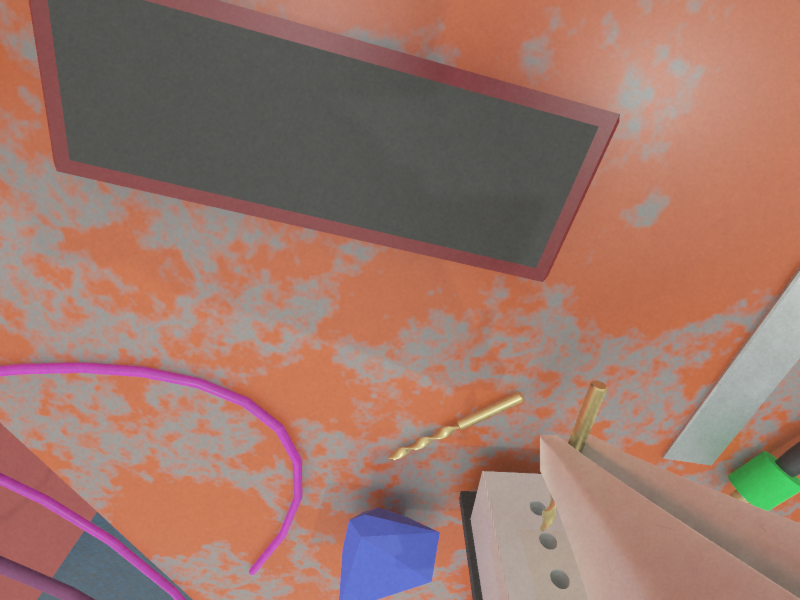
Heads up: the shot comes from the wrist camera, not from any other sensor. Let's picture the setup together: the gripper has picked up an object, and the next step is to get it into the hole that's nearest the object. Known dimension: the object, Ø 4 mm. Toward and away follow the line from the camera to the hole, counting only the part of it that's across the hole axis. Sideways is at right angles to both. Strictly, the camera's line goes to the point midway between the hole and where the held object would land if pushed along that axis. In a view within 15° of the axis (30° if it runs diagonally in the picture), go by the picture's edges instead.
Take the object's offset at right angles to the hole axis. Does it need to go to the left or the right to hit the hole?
right
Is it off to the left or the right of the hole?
left
